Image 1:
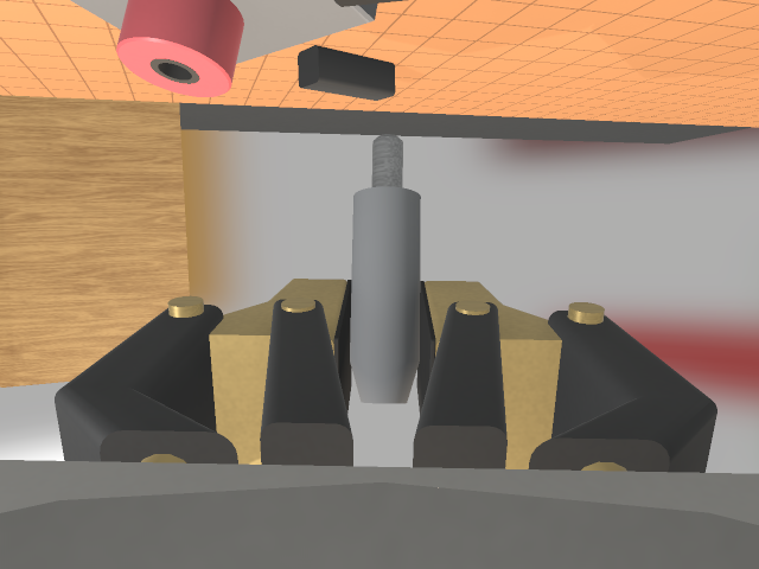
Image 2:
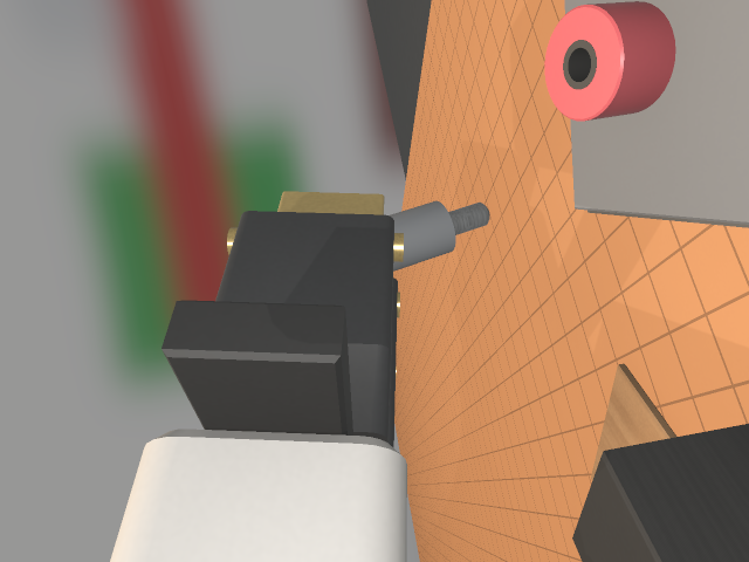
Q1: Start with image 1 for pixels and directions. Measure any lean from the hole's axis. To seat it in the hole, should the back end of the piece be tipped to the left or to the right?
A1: left

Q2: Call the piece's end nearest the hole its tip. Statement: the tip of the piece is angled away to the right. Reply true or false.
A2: false

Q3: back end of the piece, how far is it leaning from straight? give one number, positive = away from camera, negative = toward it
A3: -2°

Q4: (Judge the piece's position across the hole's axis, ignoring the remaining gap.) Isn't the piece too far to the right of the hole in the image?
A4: Yes

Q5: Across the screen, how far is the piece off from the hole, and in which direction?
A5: 38.5 mm to the right
